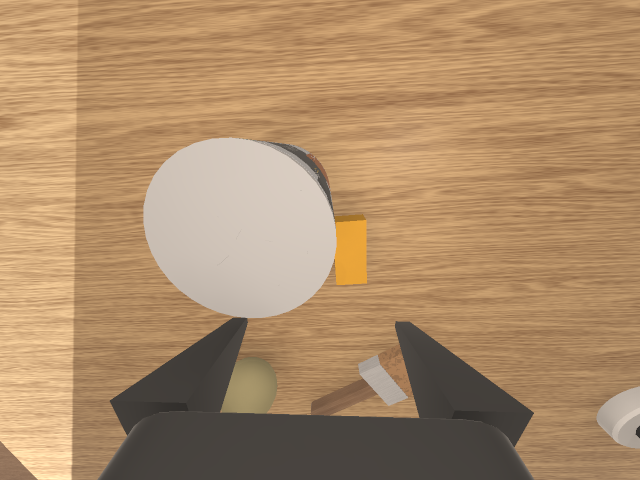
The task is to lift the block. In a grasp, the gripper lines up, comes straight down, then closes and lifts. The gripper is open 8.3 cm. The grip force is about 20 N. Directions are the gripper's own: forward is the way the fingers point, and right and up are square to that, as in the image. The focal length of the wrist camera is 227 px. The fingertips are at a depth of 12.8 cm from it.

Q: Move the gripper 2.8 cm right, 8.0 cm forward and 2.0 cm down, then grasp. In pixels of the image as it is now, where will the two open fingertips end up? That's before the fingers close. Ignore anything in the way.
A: (307, 277) and (397, 279)

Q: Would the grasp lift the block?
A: Yes

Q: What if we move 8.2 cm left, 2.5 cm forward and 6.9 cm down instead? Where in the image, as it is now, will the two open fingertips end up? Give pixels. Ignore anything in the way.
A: (161, 365) and (267, 368)

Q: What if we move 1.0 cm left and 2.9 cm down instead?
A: (236, 356) and (372, 360)

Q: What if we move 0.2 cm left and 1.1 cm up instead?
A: (242, 303) and (394, 307)

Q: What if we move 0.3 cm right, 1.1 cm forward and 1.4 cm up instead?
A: (255, 288) and (397, 291)

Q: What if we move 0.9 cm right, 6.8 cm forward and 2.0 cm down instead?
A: (284, 284) and (380, 286)

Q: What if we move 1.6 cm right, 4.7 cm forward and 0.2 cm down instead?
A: (288, 279) and (398, 282)

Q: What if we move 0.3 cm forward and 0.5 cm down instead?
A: (250, 322) and (392, 325)

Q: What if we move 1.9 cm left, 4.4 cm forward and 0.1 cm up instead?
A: (241, 276) and (352, 279)
